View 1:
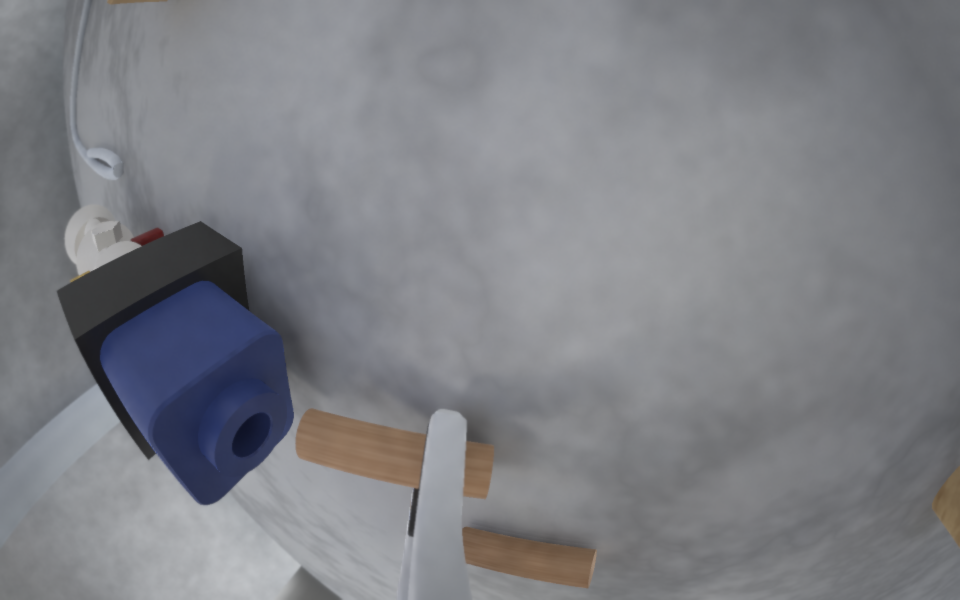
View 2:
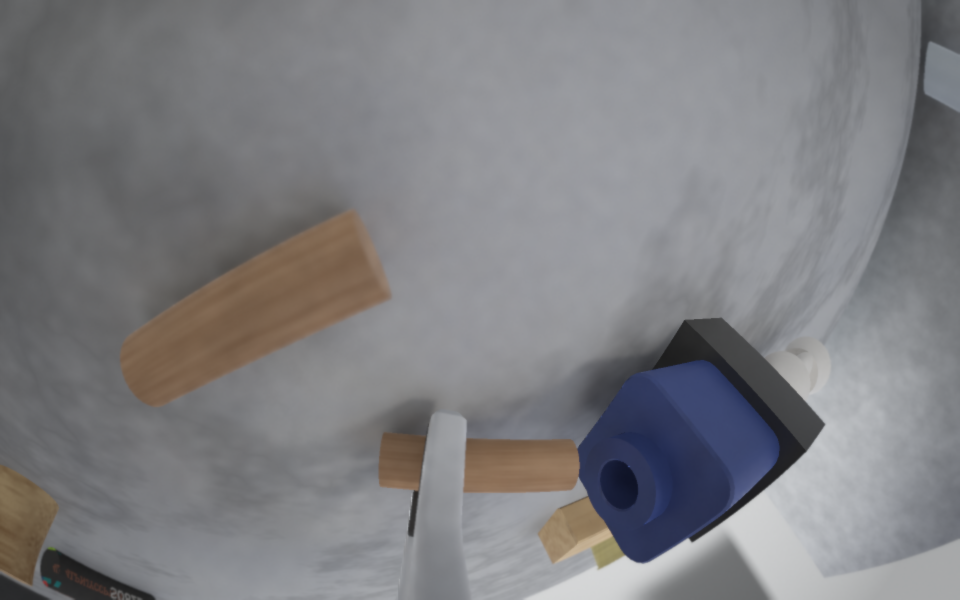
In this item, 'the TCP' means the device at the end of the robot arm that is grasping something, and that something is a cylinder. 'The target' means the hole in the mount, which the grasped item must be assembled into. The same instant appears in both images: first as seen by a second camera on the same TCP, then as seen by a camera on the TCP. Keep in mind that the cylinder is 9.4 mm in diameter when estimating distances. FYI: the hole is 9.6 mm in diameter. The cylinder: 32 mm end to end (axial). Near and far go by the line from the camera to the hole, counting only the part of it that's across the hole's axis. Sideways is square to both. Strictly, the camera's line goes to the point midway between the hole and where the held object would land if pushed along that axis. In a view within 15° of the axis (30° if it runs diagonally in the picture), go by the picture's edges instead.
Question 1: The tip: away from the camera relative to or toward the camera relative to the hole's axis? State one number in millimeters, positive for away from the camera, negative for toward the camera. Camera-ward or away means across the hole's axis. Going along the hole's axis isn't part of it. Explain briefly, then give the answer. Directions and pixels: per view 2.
View 2: tip at [568, 464], hole at [616, 485]
View 1: tip at [307, 433], hole at [253, 436]
Let g be the gap along the axis, d the offset away from view 2's camera, and s the offset downward in view 2
s ≈ -6.6 mm
In view 2 it looks 6.5 mm out along the axis: 0.74 g + 0.67 d + 0.04 s = 6.5
In view 1 it looks 7.0 mm out along the axis: 0.86 g - 0.42 d - 0.3 s = 7.0
Solving: g = 7.0 mm, d = 2.4 mm
Answer: 2.4

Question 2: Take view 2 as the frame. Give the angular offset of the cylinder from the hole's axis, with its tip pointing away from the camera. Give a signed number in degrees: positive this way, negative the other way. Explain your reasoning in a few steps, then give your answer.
If it were straight, the cylinder would be seen about 54° from end-on
It's seen about 68° from end-on
Its back end leans 68 - 54 = 14° away from the camera, so its tip points toward the camera
Answer: -14
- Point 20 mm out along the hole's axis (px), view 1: [343, 506]
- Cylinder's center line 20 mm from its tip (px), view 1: [418, 460]
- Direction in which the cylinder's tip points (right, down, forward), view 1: [-0.99, -0.16, 0.00]
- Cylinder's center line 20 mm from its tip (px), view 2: [453, 464]
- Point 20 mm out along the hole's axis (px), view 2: [521, 520]
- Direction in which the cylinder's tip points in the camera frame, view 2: [0.99, 0.08, 0.12]
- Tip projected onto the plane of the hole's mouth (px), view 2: [597, 455]
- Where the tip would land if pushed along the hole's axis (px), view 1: [279, 412]

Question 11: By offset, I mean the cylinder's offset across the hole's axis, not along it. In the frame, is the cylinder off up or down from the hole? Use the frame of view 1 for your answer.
up
